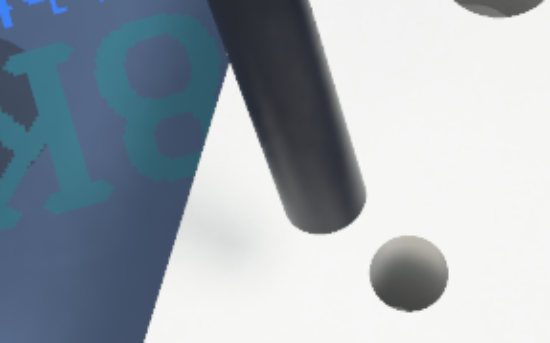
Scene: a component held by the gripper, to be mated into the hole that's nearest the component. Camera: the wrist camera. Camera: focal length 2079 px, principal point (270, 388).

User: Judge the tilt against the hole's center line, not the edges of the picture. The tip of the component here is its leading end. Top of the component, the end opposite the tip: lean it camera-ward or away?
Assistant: Camera-ward
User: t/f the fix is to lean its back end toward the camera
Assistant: true
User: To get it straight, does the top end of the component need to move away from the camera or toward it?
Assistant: Toward
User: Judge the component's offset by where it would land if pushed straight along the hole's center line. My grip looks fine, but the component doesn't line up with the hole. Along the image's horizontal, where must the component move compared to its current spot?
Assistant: To the right of it.
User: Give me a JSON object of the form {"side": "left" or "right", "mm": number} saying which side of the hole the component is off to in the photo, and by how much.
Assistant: {"side": "left", "mm": 8}
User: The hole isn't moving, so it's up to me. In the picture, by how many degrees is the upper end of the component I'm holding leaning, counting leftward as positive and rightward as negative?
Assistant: 15°
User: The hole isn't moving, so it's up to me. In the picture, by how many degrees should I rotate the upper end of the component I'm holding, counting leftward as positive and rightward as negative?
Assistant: -15°
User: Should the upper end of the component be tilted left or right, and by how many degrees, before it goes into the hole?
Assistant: Right, 15 degrees
